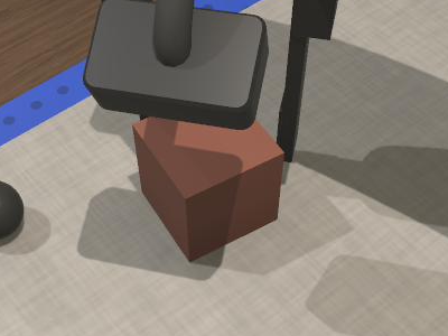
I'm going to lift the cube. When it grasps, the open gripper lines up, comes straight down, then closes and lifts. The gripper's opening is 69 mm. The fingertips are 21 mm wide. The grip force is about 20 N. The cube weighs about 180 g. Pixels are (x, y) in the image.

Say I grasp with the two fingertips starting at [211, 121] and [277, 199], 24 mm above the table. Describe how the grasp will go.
It's held firmly, and lifts cleanly.
